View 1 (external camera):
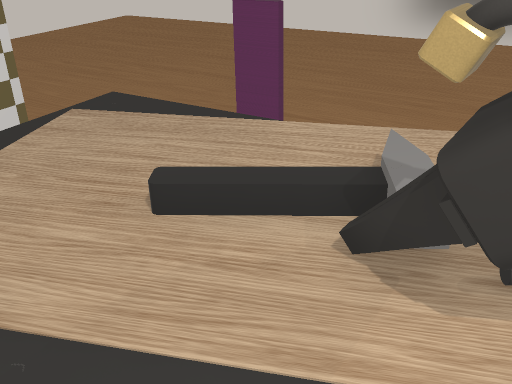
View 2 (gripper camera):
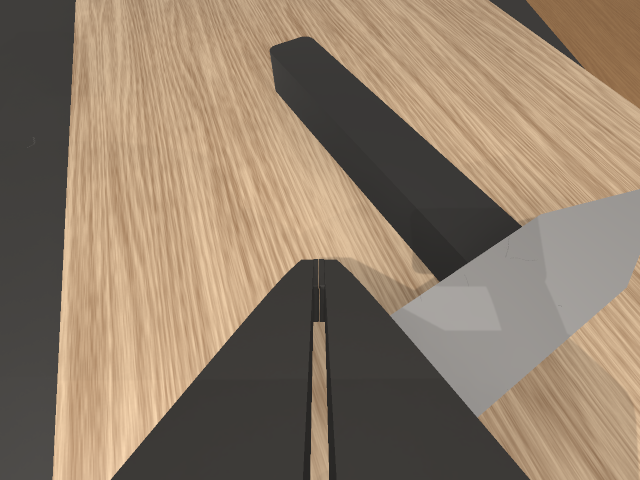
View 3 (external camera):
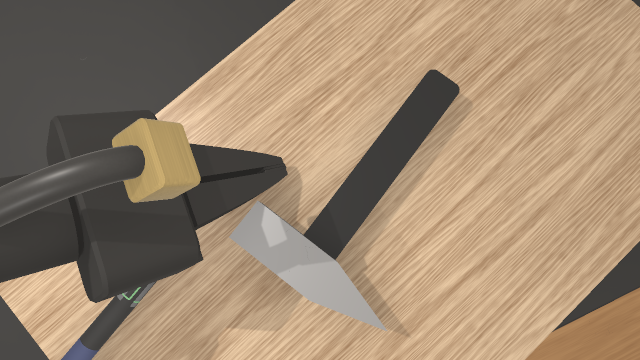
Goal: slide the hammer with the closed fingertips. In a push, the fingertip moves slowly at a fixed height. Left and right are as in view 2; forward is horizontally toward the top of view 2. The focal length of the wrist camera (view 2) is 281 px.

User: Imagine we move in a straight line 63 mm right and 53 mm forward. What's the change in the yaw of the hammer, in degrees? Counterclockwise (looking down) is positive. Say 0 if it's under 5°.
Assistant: -28
